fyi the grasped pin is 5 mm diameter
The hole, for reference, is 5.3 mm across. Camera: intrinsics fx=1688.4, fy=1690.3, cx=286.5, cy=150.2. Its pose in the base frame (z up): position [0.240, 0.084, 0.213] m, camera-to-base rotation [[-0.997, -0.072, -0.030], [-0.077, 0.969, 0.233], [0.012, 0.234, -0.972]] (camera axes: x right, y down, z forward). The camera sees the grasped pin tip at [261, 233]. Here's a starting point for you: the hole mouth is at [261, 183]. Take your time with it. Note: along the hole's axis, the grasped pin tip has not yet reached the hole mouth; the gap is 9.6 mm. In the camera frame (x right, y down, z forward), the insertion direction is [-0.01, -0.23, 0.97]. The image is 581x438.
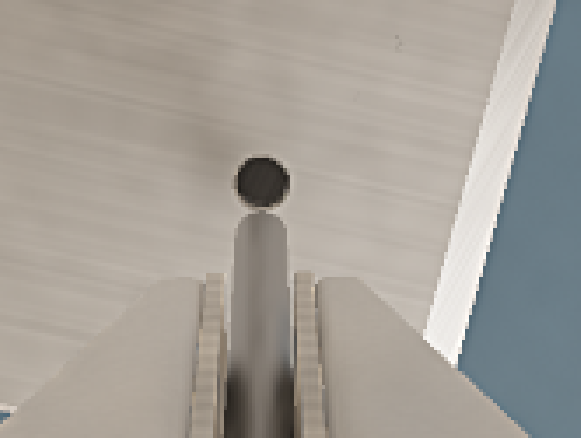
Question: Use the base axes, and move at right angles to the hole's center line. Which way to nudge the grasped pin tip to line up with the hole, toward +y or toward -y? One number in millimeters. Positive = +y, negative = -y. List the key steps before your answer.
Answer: Move to the right ≈ 0.0 mm, along [-1.00, -0.07, 0.00]
Move away from the viewer ≈ -2.5 mm, along [-0.07, 1.00, 0.00]
y: 0.0 × -0.07 + -2.5 × 1.0 = -2.5 mm
Answer: -2.5
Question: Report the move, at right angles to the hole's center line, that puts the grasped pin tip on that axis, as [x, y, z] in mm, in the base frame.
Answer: [0.2, -2.5, 0.0]
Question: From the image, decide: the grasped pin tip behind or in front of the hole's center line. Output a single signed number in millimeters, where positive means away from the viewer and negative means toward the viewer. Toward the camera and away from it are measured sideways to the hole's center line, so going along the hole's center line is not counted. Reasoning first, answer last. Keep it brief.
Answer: Tip at [261, 233], hole at [261, 183]
Gap along the axis ≈ 9.6 mm
Pushed straight in, it lands at [261, 207]
Its miss has a component of 24.0 px away from the viewer
Scale that way ≈ 9.46 px/mm
Offset = 24.0 / 9.46 = 2.5 mm
Answer: 2.5
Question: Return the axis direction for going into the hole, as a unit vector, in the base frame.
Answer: [0.00, 0.00, -1.00]
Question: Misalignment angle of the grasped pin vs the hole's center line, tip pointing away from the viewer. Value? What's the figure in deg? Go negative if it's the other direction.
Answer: 0
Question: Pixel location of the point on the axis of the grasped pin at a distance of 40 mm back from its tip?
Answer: [260, 386]
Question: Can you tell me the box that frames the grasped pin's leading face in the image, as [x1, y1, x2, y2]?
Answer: [242, 215, 280, 252]
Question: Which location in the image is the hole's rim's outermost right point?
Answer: [287, 183]
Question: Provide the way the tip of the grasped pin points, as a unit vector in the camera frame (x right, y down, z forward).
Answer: [-0.01, -0.23, 0.97]
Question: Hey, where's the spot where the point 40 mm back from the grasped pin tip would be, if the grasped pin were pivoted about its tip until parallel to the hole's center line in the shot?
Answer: [260, 387]
